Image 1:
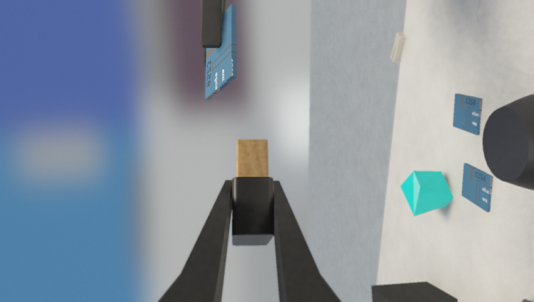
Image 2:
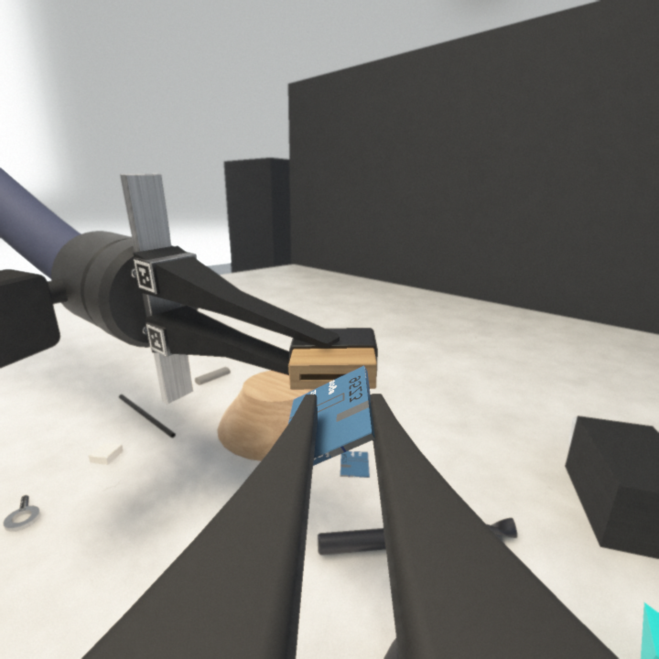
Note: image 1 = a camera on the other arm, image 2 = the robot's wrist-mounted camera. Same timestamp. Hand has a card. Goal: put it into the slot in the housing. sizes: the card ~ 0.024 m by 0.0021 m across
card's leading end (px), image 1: [219, 88]
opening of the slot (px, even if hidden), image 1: [250, 153]
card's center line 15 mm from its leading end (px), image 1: [220, 55]
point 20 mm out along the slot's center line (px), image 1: [250, 105]
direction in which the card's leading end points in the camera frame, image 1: [0.03, 0.95, -0.31]
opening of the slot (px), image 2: [332, 377]
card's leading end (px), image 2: [329, 385]
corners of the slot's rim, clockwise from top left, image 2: [300, 374], [365, 373], [365, 379], [300, 380]
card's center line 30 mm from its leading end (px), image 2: [325, 451]
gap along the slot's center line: 27.0 mm
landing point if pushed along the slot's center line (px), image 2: [331, 347]
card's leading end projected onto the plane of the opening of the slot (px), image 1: [219, 153]

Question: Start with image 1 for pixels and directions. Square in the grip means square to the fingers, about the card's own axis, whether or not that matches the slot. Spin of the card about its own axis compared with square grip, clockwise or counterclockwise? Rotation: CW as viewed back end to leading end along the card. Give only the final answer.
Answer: counterclockwise

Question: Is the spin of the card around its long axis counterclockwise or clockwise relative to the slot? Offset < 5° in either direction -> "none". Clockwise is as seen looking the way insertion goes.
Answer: counterclockwise

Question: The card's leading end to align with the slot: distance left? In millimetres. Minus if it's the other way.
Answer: -12.0

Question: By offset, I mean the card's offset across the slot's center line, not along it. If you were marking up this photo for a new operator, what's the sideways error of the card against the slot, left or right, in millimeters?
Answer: Left, 12.0 mm

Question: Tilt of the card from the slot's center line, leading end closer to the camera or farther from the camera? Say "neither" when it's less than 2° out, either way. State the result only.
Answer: neither

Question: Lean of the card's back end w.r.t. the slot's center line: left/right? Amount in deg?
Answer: left, 0.2°

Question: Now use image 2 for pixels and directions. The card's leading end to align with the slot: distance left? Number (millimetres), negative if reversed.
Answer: -0.9

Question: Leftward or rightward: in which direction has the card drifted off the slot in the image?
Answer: Leftward
